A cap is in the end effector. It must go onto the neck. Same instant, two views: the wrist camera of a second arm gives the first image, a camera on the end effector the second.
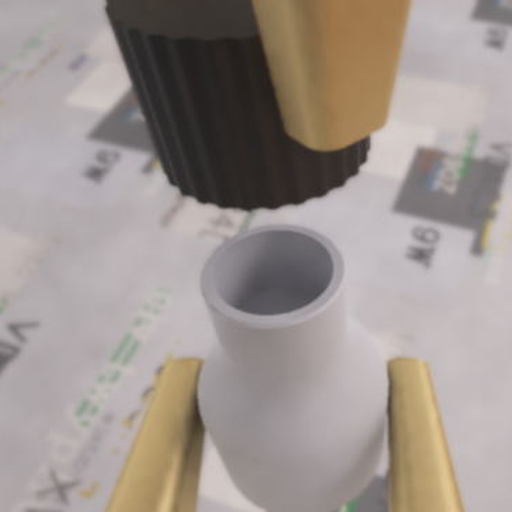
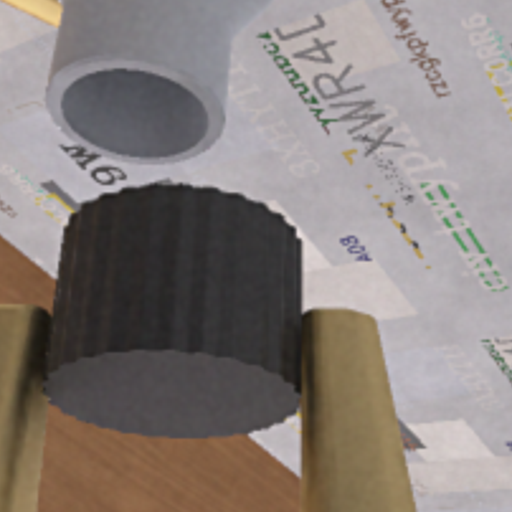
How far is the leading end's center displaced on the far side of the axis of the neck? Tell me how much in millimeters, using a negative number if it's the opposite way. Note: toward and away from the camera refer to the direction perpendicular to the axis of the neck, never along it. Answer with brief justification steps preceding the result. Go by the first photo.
The first photo: leading end at (267, 147), neck at (273, 269)
The second photo: leading end at (183, 247), neck at (135, 116)
Let g be the gap along the axis, d the offset away from the first photo's camera, and s the offset to the right in the first photo
s ≈ 1.6 mm
In the first photo it looks 13.0 mm out along the axis: 0.72 g + 0.69 d - 0.01 s = 13.0
In the second photo it looks 6.2 mm across the axis (right is positive): 0.96 d - 0.27 s = 6.2
Solving: g = 11.5 mm, d = 6.9 mm
Answer: 6.9
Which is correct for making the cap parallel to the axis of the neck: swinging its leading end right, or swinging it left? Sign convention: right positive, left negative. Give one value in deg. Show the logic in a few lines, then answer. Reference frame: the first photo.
Leading end at (267, 147)
10 mm back along its center line: (250, 49)
If it were straight, that would be at (252, 50)
The difference has a component of 1.7 px left
At about 10.84 px/mm, that's 1.7 / 10.84 = 0.2 mm
Its back end leans asin(0.2 / 10) = 1° that way, so its leading end points right
Answer: -1
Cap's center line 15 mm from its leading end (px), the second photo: (173, 398)
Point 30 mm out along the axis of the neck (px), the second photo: (91, 417)
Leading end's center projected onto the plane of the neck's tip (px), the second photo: (194, 146)
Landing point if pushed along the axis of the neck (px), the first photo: (280, 229)
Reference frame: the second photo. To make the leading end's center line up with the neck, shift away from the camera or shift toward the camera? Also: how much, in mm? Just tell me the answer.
Toward, 3.6 mm
